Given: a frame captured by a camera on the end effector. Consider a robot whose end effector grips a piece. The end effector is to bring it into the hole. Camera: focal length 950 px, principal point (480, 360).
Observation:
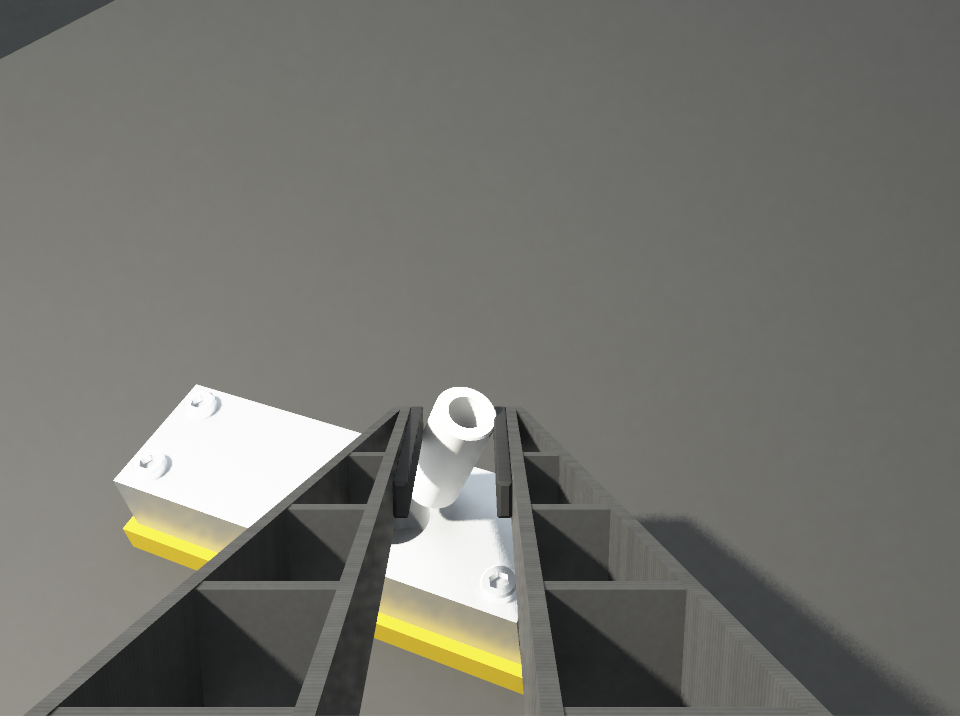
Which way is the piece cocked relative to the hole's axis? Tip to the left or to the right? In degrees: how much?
Left, 18.8°
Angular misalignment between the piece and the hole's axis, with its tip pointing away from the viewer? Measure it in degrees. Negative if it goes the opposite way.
11.8
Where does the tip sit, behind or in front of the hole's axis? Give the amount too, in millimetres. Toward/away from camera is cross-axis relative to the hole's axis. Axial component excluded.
Behind, 0.7 mm
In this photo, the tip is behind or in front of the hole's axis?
Behind
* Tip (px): (432, 482)
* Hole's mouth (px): (396, 513)
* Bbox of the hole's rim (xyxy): [363, 487, 429, 541]
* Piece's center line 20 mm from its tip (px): (460, 424)
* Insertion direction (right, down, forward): [0.09, 0.71, 0.70]
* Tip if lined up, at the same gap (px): (392, 495)
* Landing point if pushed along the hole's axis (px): (436, 501)
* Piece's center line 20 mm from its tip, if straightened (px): (418, 411)
